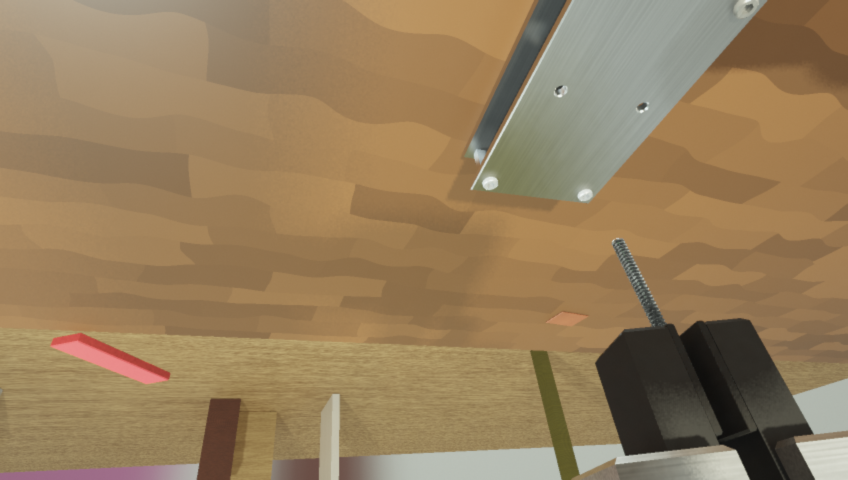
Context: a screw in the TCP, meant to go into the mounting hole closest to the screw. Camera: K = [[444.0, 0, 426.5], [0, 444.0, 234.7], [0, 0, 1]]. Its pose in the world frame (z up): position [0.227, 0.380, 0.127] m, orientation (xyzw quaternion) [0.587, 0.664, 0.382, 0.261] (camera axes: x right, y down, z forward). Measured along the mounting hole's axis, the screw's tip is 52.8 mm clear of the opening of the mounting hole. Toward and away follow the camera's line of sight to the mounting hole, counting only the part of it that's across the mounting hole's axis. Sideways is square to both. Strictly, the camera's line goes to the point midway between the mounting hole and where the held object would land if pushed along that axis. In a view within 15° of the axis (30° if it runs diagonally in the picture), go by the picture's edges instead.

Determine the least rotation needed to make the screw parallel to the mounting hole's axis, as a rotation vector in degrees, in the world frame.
[3, 1, 0]
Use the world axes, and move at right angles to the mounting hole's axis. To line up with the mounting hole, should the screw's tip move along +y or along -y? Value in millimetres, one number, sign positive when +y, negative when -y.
0.3
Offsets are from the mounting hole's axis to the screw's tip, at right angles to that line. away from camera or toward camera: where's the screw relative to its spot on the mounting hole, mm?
away from camera, 1.5 mm
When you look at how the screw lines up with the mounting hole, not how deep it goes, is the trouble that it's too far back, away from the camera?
Yes
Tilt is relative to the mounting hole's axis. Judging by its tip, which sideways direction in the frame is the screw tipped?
Left
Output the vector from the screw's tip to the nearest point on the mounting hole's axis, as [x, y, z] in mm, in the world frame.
[-2.3, 0.3, 0.0]
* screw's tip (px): (617, 241)
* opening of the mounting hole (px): (560, 91)
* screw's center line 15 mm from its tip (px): (645, 298)
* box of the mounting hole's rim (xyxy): [555, 86, 566, 95]
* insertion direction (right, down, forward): [-0.10, -0.81, 0.57]
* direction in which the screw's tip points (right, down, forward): [-0.16, -0.81, 0.57]
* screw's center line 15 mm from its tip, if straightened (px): (641, 298)
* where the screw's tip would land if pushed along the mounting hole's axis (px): (556, 97)
